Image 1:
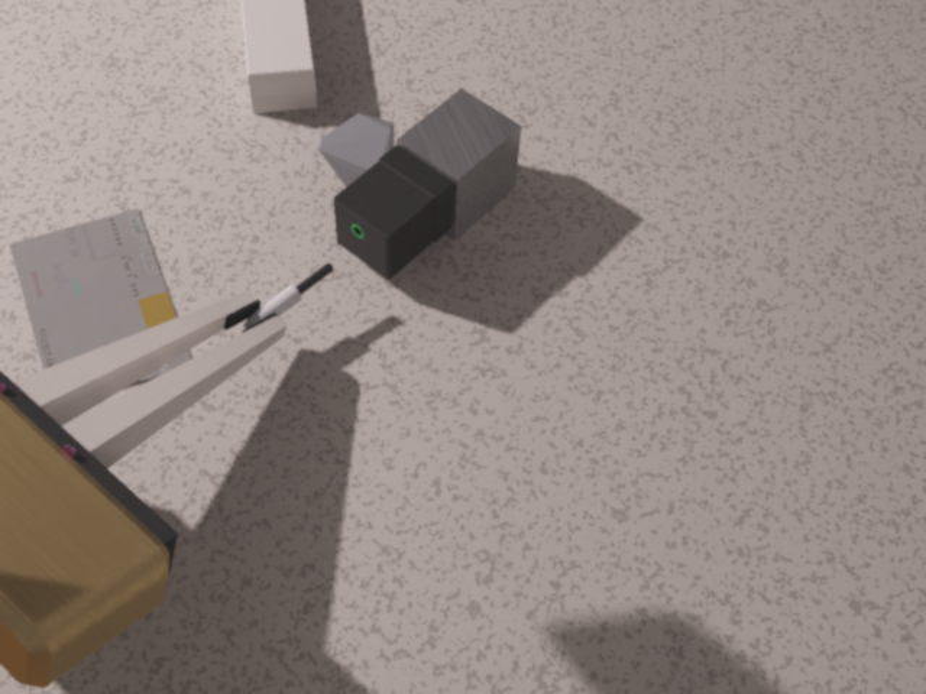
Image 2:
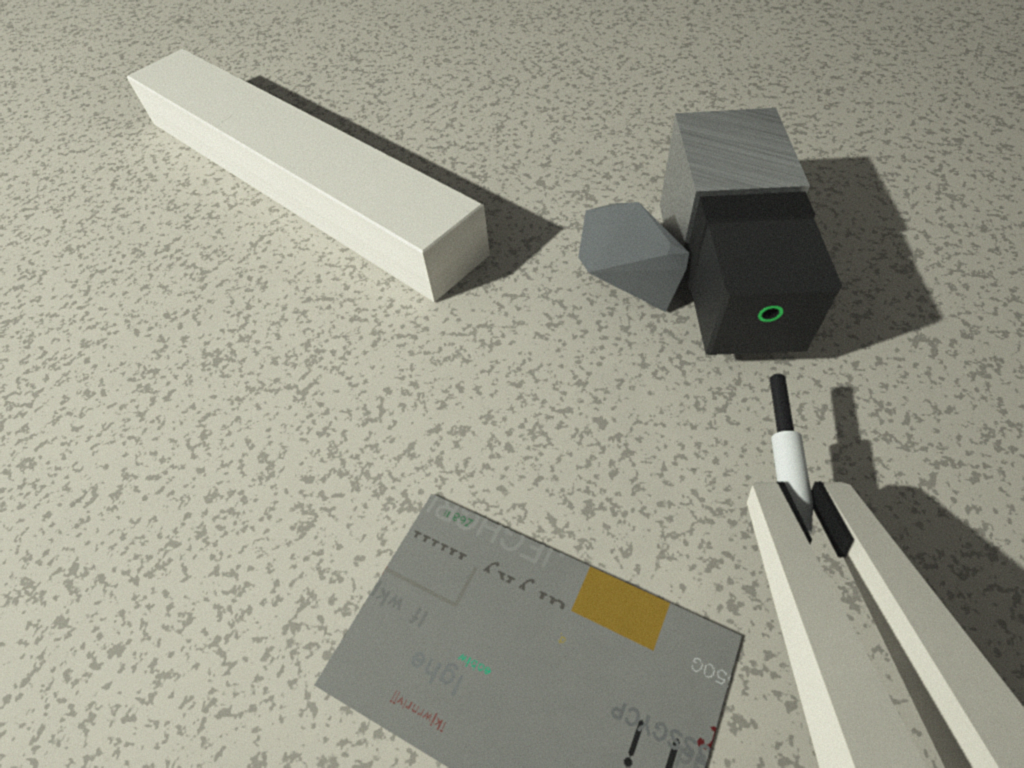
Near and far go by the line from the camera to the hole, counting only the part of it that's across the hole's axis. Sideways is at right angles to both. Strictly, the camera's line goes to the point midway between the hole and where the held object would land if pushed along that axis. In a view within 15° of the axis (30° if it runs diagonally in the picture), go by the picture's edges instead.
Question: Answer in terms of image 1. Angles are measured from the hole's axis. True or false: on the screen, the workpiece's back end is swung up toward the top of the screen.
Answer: True
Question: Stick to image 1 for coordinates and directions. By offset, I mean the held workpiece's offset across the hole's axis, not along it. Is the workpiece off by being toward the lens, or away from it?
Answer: Away from the lens, 6 mm.
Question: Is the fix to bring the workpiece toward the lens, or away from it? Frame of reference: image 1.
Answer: Toward the lens, 6 mm.
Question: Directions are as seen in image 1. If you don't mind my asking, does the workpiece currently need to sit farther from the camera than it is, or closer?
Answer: closer
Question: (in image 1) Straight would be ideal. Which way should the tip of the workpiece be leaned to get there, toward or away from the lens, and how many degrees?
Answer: Away from the lens, 5.8°
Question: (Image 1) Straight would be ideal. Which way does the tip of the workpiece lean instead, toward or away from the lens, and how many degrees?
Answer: Toward the lens, 5.8°
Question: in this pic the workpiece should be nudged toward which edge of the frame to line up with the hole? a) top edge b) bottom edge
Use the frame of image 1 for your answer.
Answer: a
